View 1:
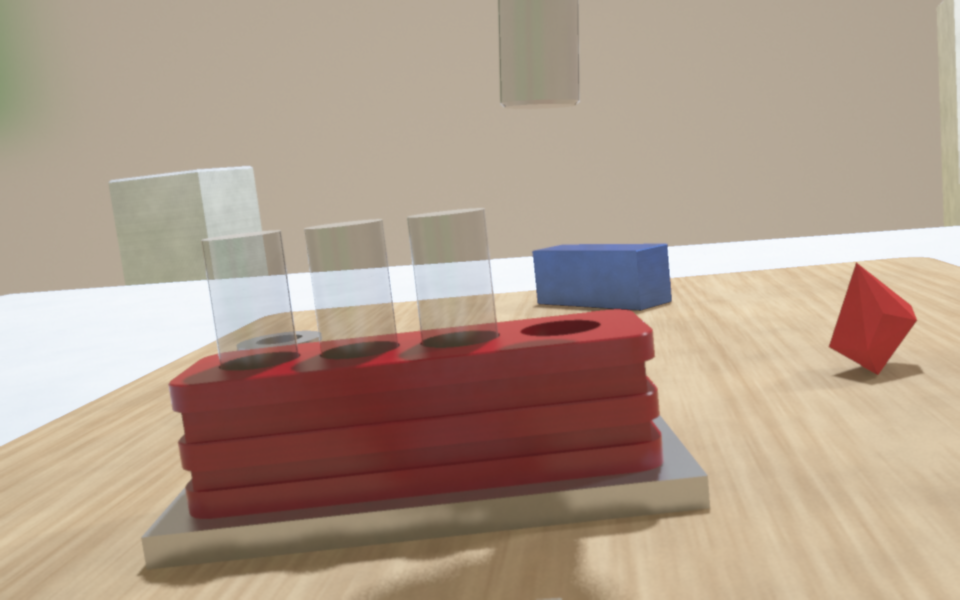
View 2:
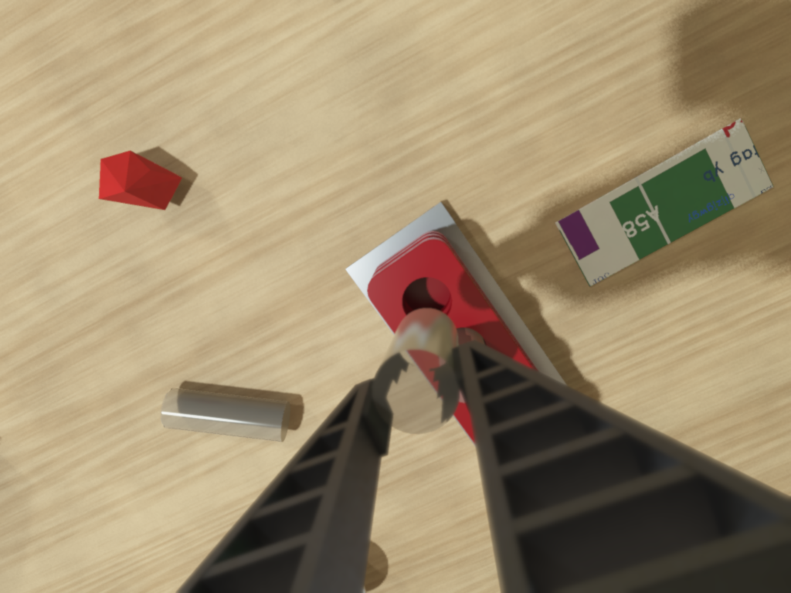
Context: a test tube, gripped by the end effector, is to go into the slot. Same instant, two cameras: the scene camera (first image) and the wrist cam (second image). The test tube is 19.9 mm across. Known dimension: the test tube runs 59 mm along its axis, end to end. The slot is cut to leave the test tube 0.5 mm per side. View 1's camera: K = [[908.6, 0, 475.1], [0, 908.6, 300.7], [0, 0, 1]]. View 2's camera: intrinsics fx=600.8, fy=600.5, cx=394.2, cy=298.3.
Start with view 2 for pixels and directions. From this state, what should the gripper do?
Tilt the test tube's rear end 3 deg right and 4 deg toward the bottom of the picture, pivoting on its leading end. Then push it straight in.
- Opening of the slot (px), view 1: (560, 327)
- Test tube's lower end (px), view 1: (539, 106)
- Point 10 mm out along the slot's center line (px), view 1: (556, 289)
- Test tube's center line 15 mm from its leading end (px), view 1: (538, 44)
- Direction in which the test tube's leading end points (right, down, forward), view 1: [0.03, 0.99, 0.15]
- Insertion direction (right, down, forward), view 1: [0.11, 0.98, 0.15]
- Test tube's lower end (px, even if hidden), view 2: (427, 338)
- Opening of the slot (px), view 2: (426, 301)
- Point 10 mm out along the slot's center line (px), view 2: (426, 307)
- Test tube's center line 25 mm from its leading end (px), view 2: (423, 356)
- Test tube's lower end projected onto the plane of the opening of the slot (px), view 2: (426, 301)
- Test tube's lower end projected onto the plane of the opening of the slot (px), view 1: (561, 327)
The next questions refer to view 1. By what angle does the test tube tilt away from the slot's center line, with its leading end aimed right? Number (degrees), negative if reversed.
-5
